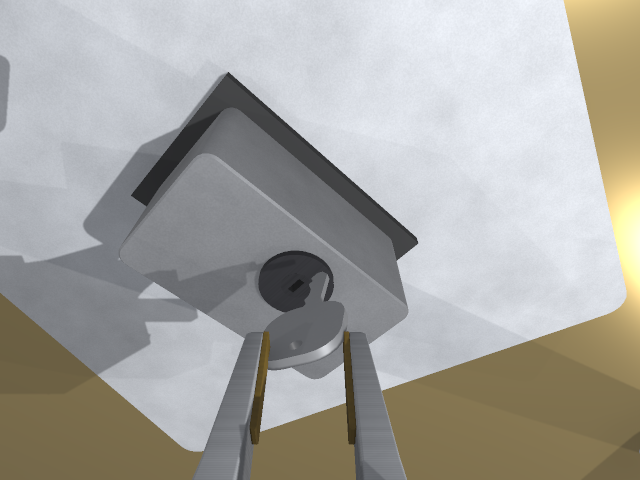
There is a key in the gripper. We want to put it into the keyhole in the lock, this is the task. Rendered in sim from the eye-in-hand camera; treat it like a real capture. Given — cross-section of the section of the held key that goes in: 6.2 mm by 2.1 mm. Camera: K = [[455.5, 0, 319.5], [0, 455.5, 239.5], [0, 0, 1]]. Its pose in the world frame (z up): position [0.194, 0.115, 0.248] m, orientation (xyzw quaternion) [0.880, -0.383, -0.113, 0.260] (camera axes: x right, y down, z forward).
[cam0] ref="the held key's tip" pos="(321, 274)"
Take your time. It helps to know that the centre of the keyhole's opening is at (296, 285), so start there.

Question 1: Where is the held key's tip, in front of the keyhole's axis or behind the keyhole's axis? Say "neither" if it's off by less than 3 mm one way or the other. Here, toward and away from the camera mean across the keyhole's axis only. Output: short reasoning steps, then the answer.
Tip at (321, 274), keyhole at (296, 285)
Gap along the axis ≈ 16.3 mm
Pushed straight in, it lands at (321, 248)
Its miss has a component of 37.9 px toward the viewer
Scale that way ≈ 2.06 px/mm
Offset = 37.9 / 2.06 = 18.4 mm
Answer: In front
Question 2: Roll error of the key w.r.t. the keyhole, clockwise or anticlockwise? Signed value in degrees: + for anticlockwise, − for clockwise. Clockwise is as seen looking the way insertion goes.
-25
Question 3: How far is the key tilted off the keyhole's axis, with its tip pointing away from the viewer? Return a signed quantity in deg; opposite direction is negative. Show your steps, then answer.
Tip at (321, 274)
30 mm back along its center line: (306, 321)
If it were straight, that would be at (321, 336)
The difference has a component of 12.4 px toward the viewer
At about 2.51 px/mm, that's 12.4 / 2.51 = 4.9 mm
Its rear end leans asin(4.9 / 30) = 9° that way, so its tip points away from the viewer
Answer: 9
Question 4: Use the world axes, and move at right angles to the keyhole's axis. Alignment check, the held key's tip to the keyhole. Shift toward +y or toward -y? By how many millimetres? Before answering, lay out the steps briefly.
Move to the right ≈ -9.3 mm, along [0.65, -0.76, 0.00]
Move away from the viewer ≈ 18.4 mm, along [-0.76, -0.65, 0.00]
y: -9.3 × -0.76 + 18.4 × -0.65 = -4.9 mm
Answer: 4.9 mm -y
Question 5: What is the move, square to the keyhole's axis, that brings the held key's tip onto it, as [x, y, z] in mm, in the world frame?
[-20.0, -4.9, 0.0]
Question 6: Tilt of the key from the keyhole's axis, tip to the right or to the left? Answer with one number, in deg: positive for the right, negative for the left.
9
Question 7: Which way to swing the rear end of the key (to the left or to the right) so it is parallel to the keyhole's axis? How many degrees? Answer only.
9 degrees right
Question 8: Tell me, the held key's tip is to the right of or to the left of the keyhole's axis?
Right
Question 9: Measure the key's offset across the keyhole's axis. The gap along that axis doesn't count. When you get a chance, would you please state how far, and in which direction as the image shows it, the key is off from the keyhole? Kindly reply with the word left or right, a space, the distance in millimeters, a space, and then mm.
right 9.3 mm
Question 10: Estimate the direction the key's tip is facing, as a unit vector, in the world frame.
[-0.03, -0.22, -0.97]
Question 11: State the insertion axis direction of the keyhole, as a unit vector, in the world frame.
[0.00, 0.00, -1.00]
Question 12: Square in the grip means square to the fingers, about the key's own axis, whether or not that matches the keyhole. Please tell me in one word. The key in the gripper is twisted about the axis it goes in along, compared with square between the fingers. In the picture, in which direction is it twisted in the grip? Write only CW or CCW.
CCW
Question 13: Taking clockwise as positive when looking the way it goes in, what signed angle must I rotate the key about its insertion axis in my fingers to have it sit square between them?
21°
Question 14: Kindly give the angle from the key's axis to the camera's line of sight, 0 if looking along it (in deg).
28
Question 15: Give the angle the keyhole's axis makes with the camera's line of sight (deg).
39
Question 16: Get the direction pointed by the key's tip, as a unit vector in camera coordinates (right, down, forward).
[0.15, -0.38, 0.91]
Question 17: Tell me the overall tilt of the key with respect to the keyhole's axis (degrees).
13
